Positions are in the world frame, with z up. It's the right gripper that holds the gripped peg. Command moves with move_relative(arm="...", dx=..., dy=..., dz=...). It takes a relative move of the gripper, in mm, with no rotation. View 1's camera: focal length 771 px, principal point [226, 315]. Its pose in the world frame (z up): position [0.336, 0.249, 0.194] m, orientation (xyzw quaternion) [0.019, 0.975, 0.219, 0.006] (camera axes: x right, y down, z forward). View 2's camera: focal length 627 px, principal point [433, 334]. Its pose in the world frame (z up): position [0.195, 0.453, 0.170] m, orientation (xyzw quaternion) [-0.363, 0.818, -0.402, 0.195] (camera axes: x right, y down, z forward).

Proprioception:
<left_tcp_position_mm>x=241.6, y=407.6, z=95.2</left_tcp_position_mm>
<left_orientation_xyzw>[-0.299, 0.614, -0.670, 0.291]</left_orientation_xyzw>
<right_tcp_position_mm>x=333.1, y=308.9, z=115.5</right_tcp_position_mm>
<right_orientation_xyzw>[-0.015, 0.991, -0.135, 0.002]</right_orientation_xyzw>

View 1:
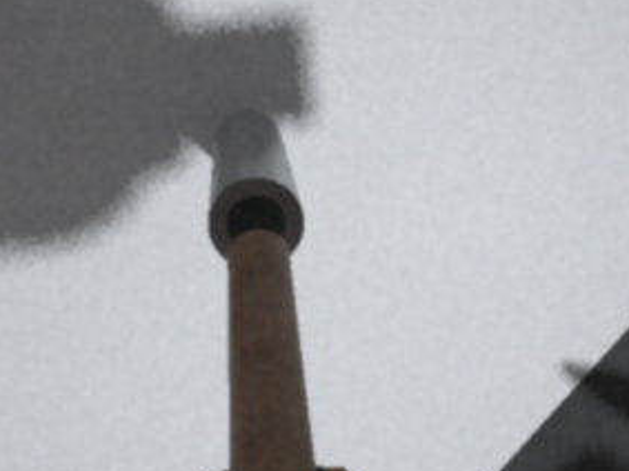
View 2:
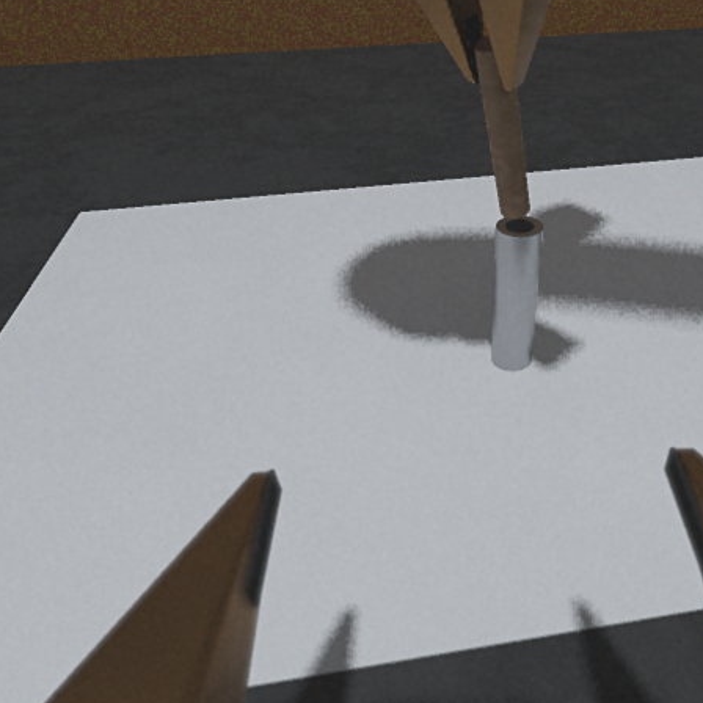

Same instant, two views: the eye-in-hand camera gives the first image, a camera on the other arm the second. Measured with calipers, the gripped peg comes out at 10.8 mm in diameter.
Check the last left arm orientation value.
[-0.299, 0.614, -0.670, 0.291]
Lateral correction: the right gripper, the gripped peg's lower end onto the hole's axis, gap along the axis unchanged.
move_relative(arm="right", dx=0.1, dy=-2.9, dz=0.0)
